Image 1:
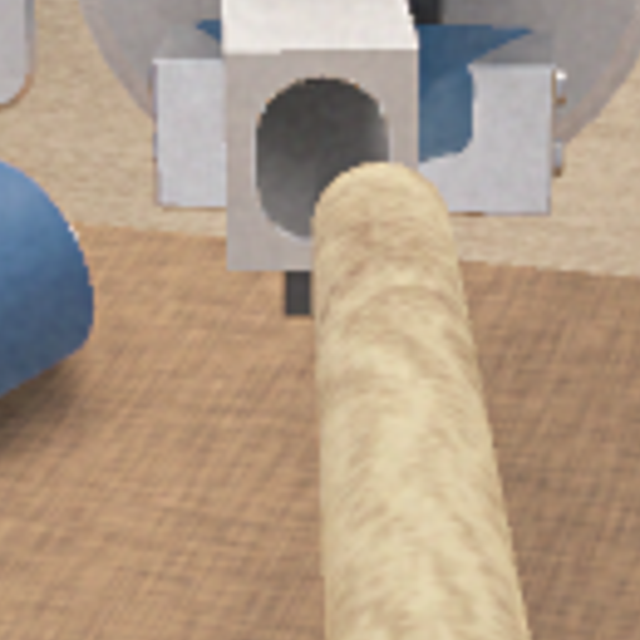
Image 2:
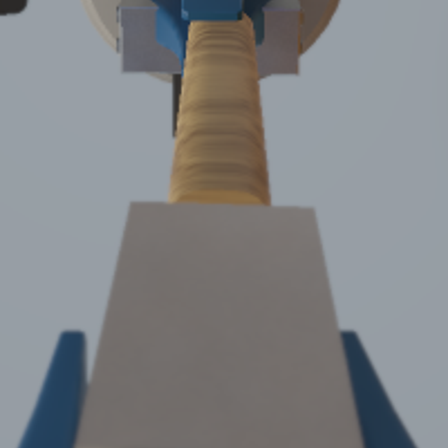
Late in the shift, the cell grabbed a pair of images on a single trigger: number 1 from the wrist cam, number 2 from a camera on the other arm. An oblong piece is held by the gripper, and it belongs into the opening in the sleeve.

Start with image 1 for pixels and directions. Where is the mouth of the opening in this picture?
(321, 161)
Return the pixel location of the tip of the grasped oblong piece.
(381, 249)
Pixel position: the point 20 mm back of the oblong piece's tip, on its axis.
(394, 368)
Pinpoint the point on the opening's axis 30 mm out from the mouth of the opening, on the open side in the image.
(342, 315)
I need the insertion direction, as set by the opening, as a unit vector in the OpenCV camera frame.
[-0.06, -0.34, 0.94]
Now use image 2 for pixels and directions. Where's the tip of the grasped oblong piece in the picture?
(219, 227)
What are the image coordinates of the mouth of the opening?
(220, 274)
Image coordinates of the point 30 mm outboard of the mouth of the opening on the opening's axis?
(221, 168)
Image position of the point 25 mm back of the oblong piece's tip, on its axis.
(219, 151)
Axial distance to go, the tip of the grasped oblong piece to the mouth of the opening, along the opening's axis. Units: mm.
19 mm
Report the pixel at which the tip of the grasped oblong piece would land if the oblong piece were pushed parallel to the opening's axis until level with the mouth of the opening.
(217, 304)
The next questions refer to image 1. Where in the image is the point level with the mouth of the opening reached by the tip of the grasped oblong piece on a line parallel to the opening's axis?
(364, 158)
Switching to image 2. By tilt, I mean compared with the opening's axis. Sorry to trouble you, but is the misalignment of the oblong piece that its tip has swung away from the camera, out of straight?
Yes
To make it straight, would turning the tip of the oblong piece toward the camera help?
Yes
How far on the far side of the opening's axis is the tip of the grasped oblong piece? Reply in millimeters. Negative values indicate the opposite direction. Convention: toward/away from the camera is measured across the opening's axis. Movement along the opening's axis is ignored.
3
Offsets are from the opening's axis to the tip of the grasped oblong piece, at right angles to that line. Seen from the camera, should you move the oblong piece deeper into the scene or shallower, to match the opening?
Shallower
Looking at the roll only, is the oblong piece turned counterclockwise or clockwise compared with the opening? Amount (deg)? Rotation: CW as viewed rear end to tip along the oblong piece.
0°
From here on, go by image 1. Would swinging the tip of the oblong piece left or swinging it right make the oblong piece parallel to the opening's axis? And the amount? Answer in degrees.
2° left
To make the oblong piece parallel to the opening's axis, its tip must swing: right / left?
Left
